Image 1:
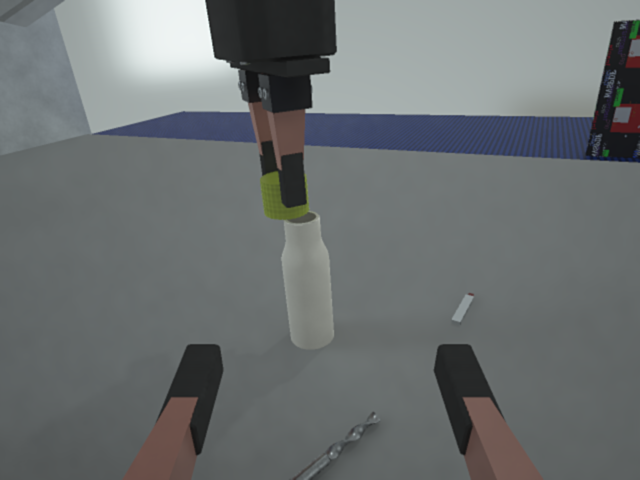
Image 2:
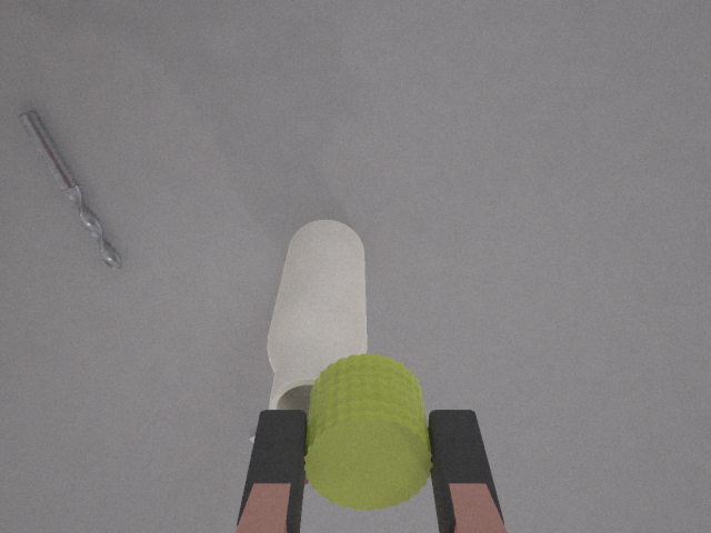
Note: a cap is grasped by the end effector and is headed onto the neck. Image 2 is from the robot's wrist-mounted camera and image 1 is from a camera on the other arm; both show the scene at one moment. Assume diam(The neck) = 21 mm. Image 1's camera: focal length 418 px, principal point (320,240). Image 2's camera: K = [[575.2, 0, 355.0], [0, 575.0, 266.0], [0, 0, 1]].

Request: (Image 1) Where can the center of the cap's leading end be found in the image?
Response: (286,211)

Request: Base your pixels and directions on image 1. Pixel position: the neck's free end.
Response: (301,217)

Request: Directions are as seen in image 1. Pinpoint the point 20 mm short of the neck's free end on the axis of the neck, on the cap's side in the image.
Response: (298,184)

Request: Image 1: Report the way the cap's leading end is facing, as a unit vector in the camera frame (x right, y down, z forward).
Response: [0.07, 0.90, 0.44]

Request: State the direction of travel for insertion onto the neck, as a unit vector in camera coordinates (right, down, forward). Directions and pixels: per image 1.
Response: [0.07, 0.90, 0.44]

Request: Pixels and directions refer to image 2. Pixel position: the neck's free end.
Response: (310,411)

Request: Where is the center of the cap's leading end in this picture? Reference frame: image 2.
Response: (366,398)

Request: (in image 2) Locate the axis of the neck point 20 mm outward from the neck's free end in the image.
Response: (304,476)

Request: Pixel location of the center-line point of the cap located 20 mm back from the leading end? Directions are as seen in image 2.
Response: (368,462)

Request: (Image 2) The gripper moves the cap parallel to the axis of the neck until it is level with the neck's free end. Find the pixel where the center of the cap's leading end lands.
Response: (366,398)

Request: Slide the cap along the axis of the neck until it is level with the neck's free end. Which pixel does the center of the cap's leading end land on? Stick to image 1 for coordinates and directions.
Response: (286,211)

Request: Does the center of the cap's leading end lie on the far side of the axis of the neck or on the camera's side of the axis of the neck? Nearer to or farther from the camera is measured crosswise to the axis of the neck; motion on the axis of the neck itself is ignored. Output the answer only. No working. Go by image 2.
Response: camera's side

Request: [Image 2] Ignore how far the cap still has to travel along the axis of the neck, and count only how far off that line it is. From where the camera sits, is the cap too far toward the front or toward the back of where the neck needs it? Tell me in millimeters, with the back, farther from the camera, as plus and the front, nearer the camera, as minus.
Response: -5.0 mm

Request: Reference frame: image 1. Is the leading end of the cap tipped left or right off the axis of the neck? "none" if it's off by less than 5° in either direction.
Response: none
